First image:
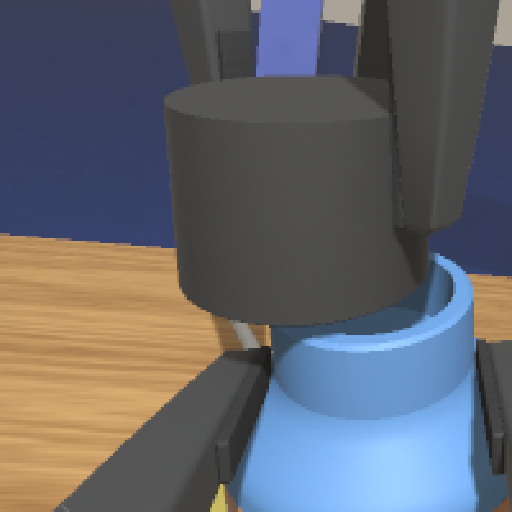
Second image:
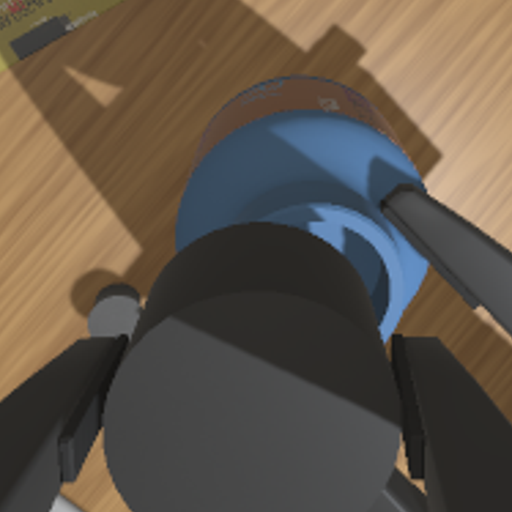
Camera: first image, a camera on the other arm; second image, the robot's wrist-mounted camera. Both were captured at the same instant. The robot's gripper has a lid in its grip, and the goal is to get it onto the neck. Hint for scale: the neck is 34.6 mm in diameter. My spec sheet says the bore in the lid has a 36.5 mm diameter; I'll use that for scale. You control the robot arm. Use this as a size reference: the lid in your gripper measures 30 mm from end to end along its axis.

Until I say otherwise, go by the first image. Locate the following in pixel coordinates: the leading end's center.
(307, 266)
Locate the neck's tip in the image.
(371, 288)
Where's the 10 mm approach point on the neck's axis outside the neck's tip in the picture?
(368, 234)
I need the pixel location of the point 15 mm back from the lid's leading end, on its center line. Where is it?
(304, 182)
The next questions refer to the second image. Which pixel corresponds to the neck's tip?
(313, 294)
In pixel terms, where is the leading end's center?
(259, 332)
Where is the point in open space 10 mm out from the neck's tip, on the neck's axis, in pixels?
(316, 322)
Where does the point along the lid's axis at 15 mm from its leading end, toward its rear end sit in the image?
(257, 376)
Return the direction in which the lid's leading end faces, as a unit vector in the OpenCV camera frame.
[-0.08, -0.18, 0.98]
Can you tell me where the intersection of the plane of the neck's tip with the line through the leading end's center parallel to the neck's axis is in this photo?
(259, 324)
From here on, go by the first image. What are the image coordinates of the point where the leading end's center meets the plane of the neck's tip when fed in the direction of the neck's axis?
(308, 282)
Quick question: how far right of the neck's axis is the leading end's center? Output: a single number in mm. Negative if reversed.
-10
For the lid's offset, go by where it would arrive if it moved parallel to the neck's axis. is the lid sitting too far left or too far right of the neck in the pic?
too far left
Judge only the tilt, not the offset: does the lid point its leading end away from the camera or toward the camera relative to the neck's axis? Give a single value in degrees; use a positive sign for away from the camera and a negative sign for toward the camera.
-3.0
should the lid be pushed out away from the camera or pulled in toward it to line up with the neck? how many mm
pulled in toward the camera, 4 mm
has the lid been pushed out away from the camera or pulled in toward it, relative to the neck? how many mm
pushed out away from the camera, 4 mm
